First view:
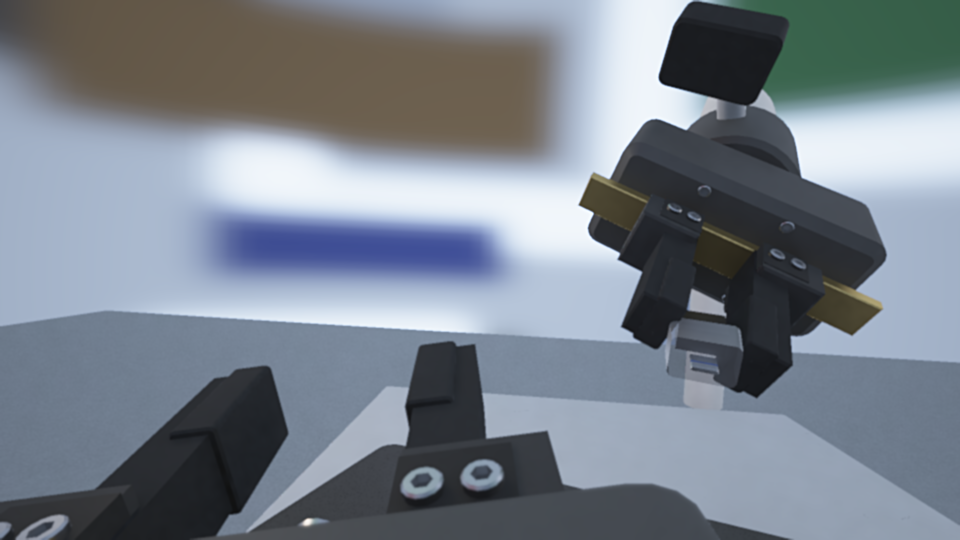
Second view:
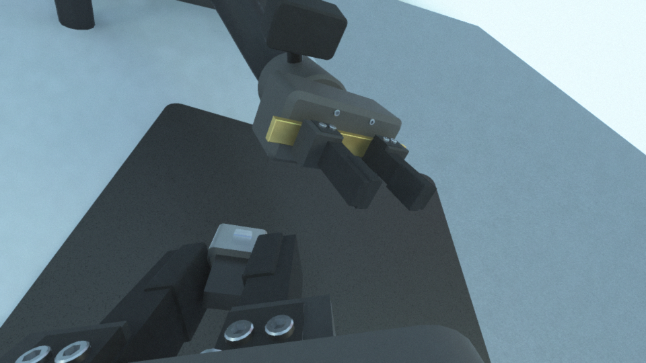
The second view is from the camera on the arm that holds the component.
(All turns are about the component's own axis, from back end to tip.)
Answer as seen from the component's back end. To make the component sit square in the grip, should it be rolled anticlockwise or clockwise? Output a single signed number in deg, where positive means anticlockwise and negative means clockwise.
21
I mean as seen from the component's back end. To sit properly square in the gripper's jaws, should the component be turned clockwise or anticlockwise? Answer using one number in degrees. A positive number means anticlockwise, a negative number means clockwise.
21
